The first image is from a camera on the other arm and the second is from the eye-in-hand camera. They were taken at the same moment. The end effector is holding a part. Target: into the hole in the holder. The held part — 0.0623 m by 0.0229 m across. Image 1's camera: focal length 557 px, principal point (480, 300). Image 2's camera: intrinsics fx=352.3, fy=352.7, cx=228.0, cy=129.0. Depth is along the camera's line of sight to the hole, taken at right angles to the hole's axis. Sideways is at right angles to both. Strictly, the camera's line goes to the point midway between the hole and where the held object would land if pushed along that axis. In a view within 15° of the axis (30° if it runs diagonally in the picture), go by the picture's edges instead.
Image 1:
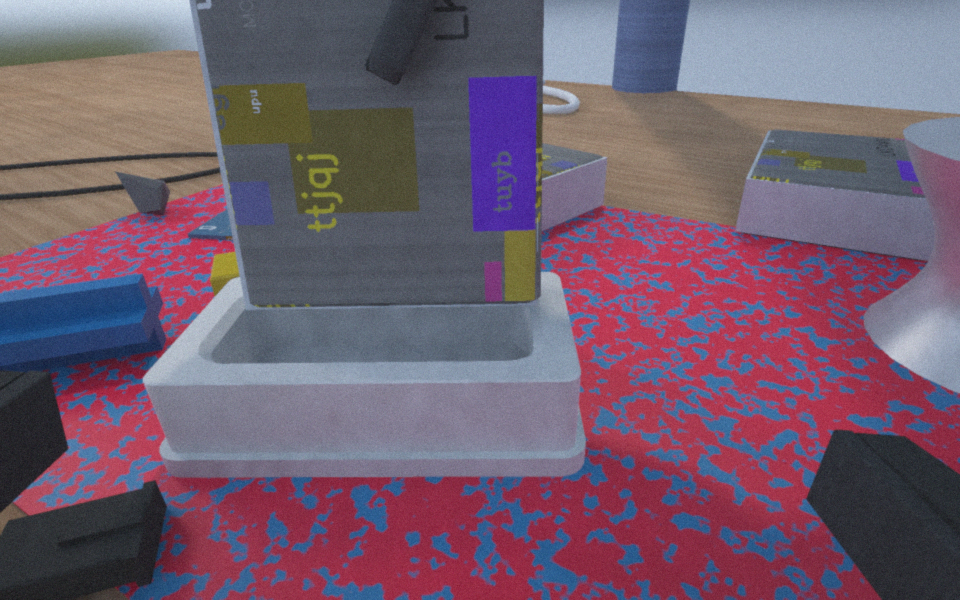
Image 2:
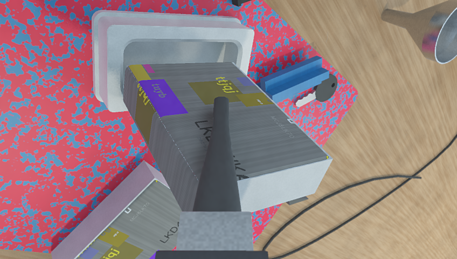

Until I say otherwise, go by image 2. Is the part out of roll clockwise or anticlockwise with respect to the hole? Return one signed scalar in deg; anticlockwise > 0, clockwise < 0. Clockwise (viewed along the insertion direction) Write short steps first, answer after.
Across its leading end, its midline runs from (124, 84) to (228, 78)
Matched to the hole, that would run from (124, 84) to (228, 78)
So it's rolled about 0°
Answer: 0

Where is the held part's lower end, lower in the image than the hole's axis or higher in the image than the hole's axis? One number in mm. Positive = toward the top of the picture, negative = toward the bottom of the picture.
-7.1

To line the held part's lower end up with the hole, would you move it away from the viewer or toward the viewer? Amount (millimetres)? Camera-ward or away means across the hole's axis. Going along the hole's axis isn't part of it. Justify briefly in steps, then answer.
Image 2: leading end at (180, 80), hole at (186, 68)
Image 1: leading end at (400, 291), hole at (378, 319)
Let g be the gap along the axis, d the offset away from image 2's camera, and s the offset downward in image 2
s ≈ 7.1 mm
In image 2 it looks 1.7 mm out along the axis: 0.53 g + 0.85 d - 0.03 s = 1.7
In image 1 it looks 5.6 mm out along the axis: 0.86 g + 0.4 d + 0.31 s = 5.6
Solving: g = 4.1 mm, d = -0.3 mm
Answer: Away, 0.3 mm

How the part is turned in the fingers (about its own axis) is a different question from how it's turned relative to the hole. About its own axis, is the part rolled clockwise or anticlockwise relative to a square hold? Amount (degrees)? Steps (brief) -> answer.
Across its leading end, its midline runs from (124, 84) to (228, 78)
Square in the fingers, that would run from (125, 97) to (230, 65)
So it's rolled about 16° clockwise
Answer: Clockwise, 16 deg

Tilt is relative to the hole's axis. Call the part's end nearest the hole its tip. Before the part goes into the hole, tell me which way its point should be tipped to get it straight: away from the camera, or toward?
Away

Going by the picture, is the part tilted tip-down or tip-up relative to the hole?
tip-up

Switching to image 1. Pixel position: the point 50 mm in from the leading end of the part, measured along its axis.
(381, 50)

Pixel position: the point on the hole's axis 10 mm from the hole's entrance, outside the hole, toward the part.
(372, 279)

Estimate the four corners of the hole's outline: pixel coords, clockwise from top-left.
(251, 290), (528, 286), (535, 354), (197, 358)

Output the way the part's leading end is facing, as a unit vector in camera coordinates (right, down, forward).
[0.03, 0.94, 0.34]

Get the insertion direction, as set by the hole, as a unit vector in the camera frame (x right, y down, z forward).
[0.03, 0.87, 0.49]

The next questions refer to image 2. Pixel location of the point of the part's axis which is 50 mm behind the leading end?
(224, 137)

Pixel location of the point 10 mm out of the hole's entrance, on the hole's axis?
(194, 74)

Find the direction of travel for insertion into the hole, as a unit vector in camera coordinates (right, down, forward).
[-0.51, -0.46, 0.73]

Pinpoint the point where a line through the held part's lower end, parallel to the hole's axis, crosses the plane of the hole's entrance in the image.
(177, 78)

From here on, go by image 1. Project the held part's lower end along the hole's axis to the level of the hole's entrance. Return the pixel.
(402, 306)
